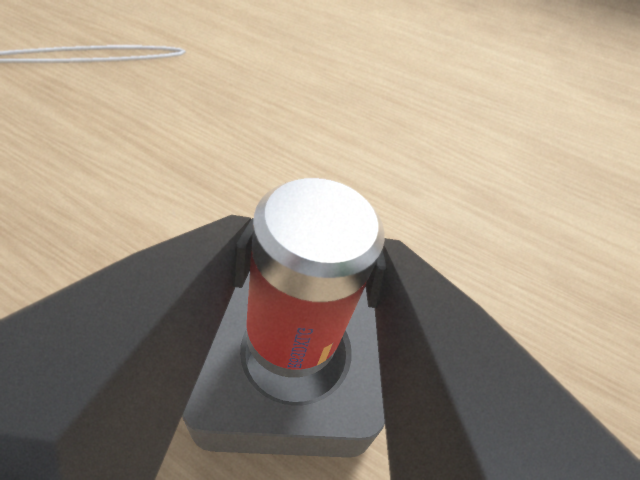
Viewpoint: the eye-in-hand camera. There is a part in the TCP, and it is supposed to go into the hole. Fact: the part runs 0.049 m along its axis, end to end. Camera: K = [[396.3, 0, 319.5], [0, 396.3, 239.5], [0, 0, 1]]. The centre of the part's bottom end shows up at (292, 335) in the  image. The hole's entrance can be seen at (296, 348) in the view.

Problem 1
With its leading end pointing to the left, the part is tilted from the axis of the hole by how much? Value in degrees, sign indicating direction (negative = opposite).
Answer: 3

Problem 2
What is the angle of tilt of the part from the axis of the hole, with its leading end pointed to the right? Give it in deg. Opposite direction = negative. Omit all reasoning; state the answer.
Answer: -3

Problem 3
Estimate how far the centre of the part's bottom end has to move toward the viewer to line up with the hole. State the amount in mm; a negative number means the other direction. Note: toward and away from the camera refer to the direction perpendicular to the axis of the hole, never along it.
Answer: 0.1

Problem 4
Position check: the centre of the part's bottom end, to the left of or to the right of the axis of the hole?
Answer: Left
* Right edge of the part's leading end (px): (329, 341)
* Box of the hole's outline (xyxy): [245, 305, 346, 399]
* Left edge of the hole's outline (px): (246, 342)
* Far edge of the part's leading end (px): (296, 302)
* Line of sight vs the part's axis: 28°
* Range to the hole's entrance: 12.2 cm
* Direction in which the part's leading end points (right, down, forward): [-0.17, 0.64, 0.75]
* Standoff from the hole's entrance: 7.4 mm
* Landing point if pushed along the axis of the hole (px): (290, 347)
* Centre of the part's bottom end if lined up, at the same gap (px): (298, 336)
